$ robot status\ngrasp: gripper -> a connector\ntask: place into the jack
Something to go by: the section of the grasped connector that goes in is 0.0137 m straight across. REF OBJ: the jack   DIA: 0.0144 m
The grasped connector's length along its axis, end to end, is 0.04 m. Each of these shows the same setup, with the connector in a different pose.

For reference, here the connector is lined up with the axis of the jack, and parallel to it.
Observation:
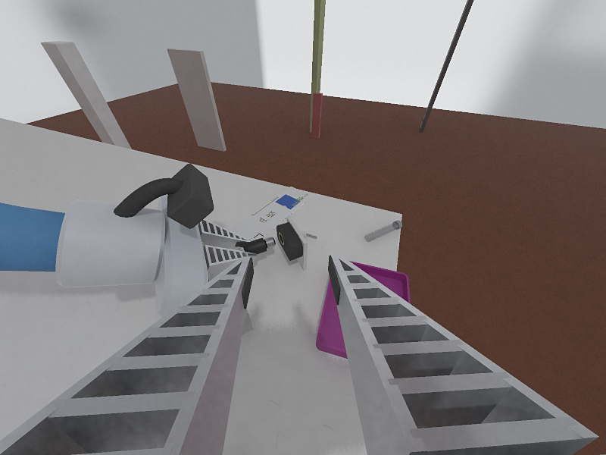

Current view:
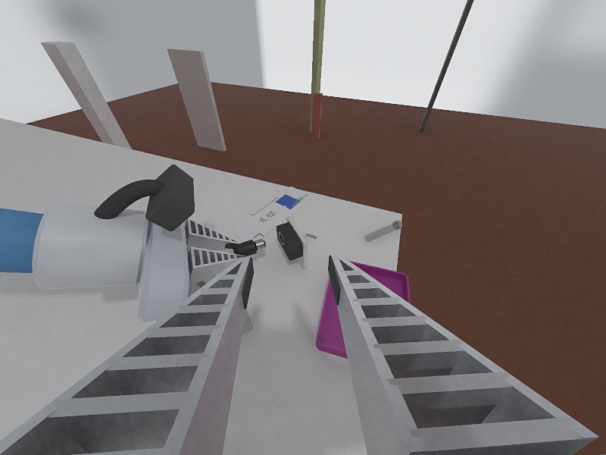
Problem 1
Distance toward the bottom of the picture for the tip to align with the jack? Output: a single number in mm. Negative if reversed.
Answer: 1.5
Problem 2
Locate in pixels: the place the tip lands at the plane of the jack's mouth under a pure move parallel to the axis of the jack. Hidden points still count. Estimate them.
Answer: [281, 237]

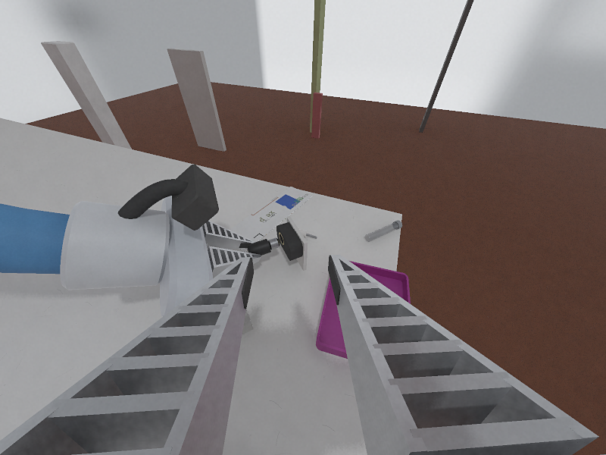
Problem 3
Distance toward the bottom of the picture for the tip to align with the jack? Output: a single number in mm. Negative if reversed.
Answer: -3.1
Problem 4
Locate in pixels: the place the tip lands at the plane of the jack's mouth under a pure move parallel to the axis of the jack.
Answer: [282, 240]

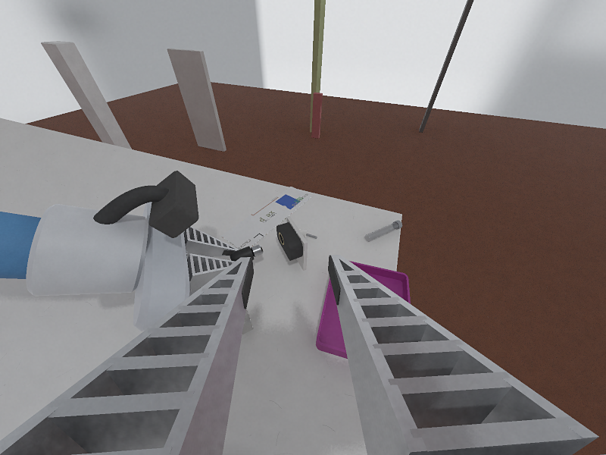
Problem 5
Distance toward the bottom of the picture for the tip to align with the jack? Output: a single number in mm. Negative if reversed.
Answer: -4.5
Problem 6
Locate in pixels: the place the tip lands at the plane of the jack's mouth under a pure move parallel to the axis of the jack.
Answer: [282, 241]

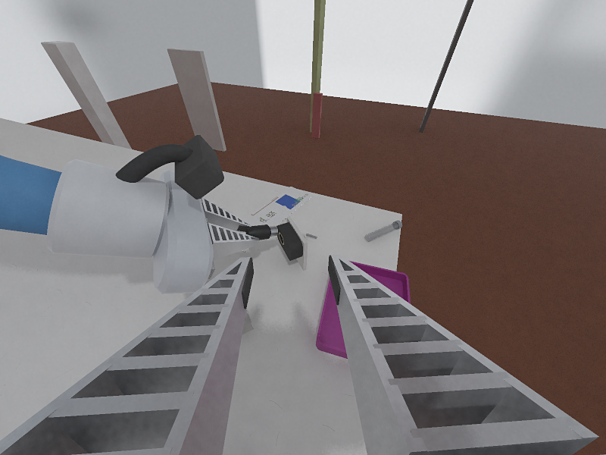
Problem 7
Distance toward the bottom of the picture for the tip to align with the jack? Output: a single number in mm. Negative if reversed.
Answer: 12.2
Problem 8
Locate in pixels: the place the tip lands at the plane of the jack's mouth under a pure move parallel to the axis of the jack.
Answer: [279, 229]

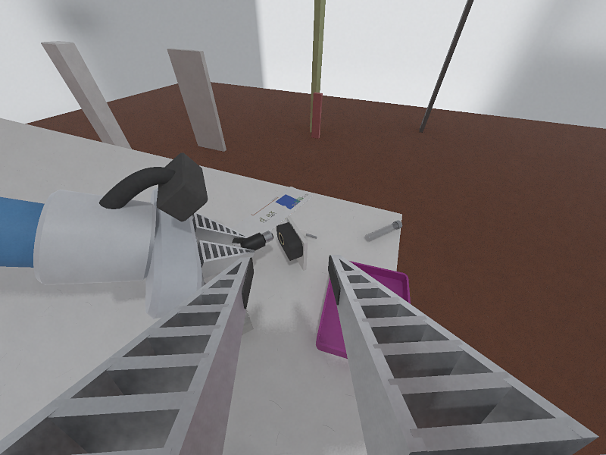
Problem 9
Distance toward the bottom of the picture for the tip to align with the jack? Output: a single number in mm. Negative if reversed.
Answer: 8.8
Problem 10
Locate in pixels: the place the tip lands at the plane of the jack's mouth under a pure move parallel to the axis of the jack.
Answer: [280, 231]

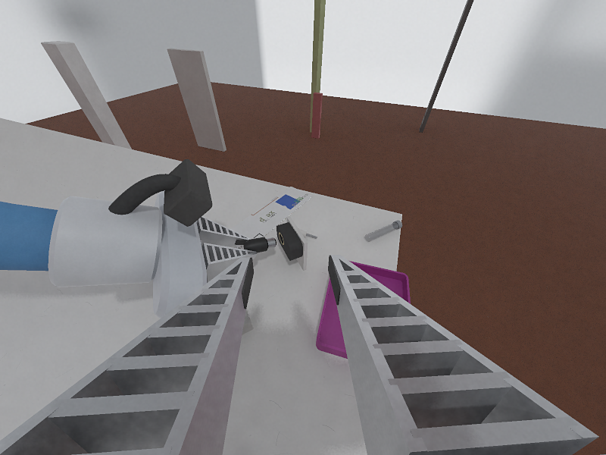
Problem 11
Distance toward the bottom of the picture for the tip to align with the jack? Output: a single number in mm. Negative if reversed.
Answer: -1.6
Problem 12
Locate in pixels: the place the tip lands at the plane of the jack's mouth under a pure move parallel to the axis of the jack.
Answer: [282, 239]

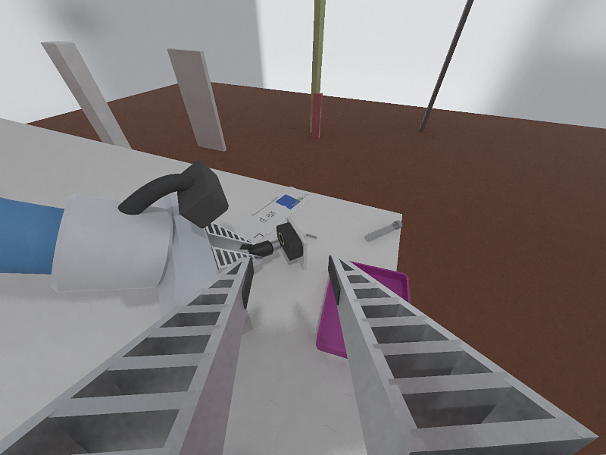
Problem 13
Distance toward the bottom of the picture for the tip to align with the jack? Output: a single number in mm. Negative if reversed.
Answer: -6.0
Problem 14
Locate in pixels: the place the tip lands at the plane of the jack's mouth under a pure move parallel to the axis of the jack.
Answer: [284, 242]
